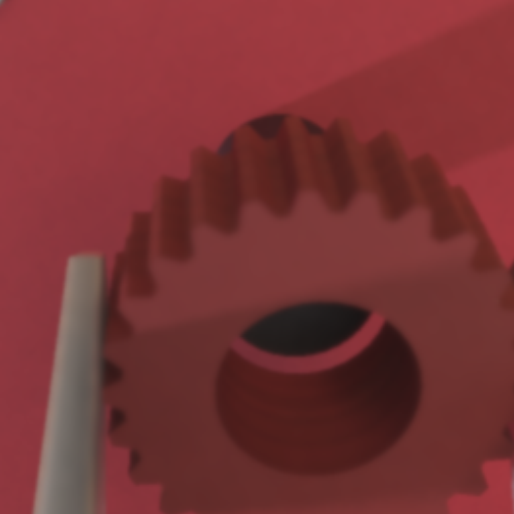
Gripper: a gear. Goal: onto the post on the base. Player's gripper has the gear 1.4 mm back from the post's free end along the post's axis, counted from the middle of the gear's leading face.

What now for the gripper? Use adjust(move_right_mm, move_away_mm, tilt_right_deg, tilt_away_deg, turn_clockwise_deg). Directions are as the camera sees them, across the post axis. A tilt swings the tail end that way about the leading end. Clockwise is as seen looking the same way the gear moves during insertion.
adjust(0.0, 0.0, 0, 0, 0)
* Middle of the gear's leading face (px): (300, 296)
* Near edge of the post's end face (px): (284, 214)
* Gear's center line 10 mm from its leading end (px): (313, 369)
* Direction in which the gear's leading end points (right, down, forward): [0.01, -0.46, 0.89]
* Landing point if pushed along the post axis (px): (298, 287)
